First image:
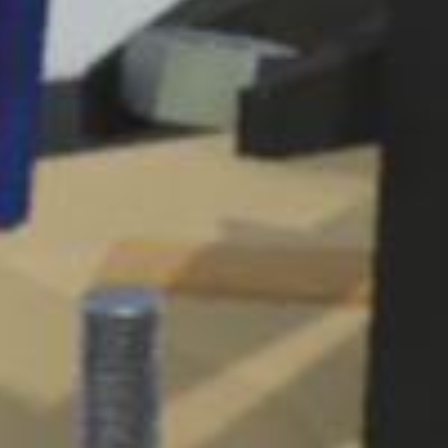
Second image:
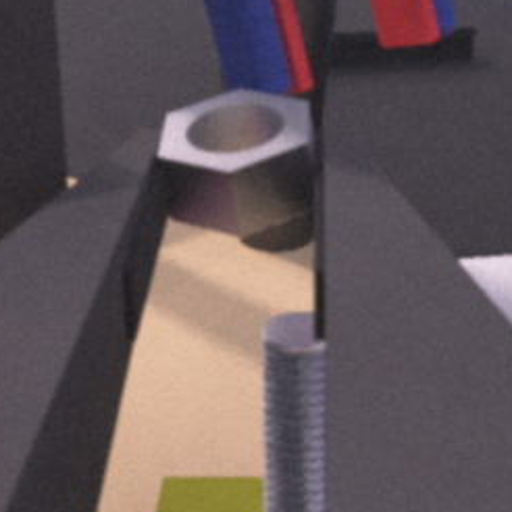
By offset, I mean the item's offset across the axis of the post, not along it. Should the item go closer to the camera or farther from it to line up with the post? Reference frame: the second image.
Farther
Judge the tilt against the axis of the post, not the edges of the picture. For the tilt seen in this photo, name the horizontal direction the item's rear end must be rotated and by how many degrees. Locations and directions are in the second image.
Right, 7°
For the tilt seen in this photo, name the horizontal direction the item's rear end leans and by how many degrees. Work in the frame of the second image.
Left, 7°
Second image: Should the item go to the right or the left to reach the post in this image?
The right
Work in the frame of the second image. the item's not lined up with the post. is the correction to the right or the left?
to the right
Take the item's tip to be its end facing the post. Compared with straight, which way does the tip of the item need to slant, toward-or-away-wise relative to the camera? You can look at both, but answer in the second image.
Toward the camera
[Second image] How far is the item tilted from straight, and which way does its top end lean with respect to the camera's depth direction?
8 degrees, top end toward the camera
